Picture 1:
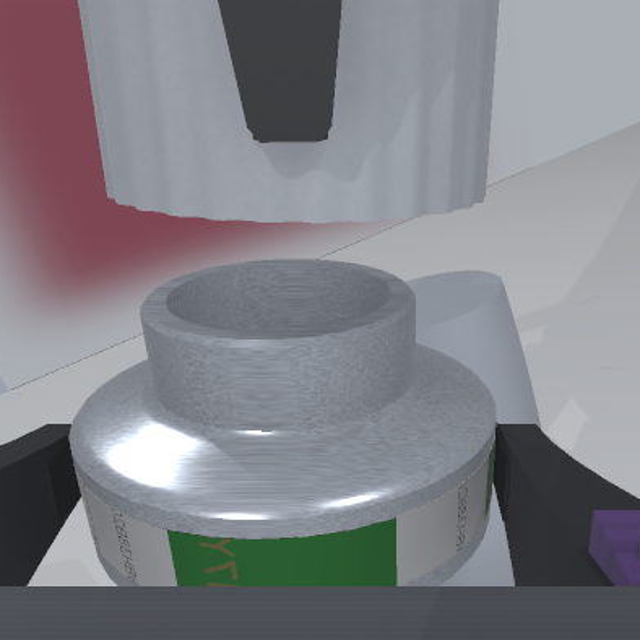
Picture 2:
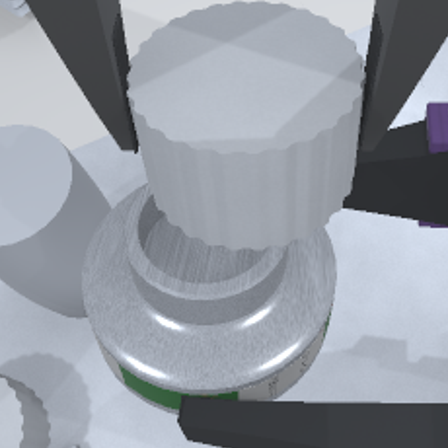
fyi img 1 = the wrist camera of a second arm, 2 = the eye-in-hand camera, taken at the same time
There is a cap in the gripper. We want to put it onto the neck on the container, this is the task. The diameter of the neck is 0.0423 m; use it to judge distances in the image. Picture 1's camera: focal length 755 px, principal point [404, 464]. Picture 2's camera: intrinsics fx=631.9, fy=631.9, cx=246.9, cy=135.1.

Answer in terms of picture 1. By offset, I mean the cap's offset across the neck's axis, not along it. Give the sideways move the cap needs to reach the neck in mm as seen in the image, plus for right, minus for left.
-4 mm
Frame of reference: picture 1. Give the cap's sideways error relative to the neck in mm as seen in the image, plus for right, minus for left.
+4 mm
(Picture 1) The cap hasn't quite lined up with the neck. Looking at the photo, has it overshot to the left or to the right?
It has overshot to the right.
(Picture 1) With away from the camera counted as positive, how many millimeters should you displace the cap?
11 mm
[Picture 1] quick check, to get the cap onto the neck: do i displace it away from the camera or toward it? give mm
away from the camera, 11 mm
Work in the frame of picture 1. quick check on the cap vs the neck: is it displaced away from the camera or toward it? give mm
toward the camera, 11 mm
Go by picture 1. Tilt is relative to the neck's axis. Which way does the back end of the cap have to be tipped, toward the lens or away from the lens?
Toward the lens
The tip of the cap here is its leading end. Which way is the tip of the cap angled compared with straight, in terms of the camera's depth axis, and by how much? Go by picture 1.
Toward the camera, 2°
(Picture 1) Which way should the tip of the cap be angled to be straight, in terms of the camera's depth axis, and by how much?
Away from the camera, 2°
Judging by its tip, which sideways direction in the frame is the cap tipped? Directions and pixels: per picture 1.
Left
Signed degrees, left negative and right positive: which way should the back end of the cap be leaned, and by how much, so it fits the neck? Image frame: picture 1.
-2°
